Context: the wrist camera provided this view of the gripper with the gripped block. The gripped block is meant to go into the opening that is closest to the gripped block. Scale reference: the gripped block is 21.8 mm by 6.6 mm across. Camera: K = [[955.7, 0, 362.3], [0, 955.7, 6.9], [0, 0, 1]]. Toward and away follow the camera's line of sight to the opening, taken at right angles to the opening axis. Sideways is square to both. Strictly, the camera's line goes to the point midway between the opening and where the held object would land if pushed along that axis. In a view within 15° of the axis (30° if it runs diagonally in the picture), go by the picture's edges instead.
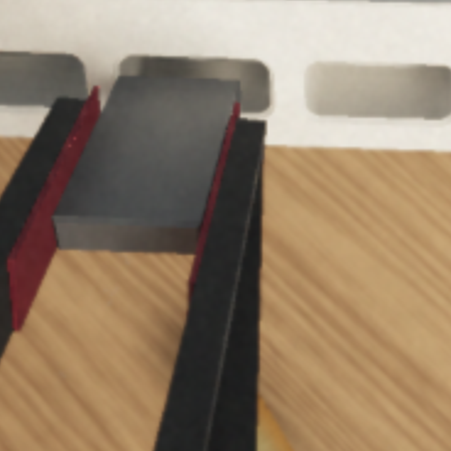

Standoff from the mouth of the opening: 0.2 mm
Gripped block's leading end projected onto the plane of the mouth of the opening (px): [181, 90]
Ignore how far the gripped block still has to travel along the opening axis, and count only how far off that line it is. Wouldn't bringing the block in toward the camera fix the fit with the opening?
Yes
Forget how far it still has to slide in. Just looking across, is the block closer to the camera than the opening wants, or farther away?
farther away
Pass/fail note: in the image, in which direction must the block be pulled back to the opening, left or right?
Right
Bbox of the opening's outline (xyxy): [115, 57, 270, 117]
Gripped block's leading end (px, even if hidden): [180, 90]
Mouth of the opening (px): [194, 88]
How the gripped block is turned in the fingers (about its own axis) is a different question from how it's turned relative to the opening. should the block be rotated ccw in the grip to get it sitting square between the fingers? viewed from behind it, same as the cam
no
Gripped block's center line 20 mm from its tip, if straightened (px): [155, 161]
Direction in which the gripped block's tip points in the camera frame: [0.04, -0.49, 0.87]
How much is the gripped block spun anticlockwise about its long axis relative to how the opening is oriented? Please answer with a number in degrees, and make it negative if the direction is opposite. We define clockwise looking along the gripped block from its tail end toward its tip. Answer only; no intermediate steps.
0.0
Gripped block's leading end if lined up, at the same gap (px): [194, 88]
